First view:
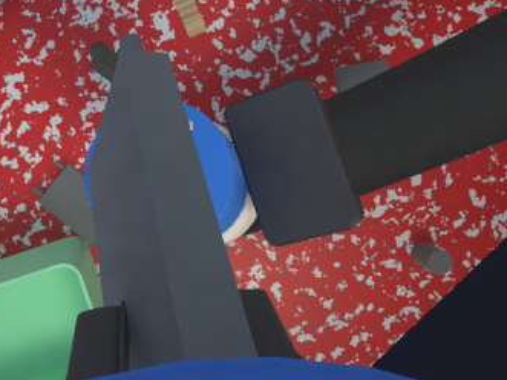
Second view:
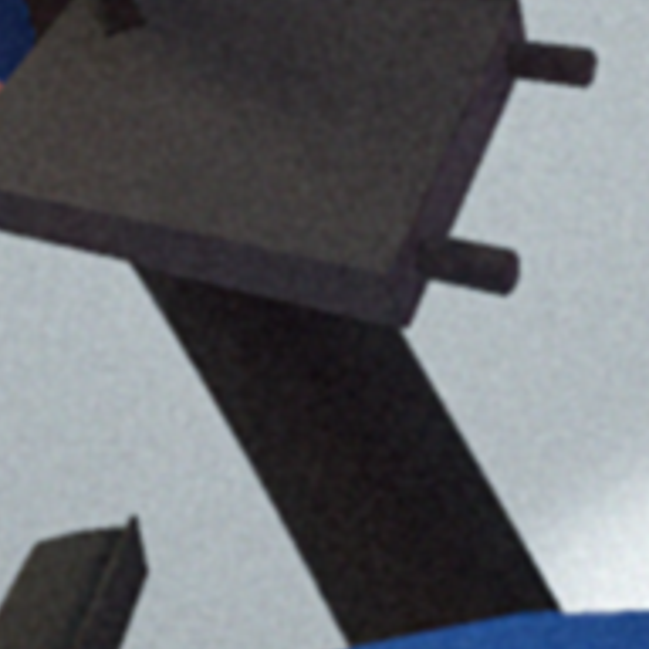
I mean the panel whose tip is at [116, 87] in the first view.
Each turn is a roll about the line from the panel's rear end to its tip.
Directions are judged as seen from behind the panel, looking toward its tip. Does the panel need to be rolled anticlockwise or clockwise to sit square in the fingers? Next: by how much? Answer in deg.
19 deg anticlockwise
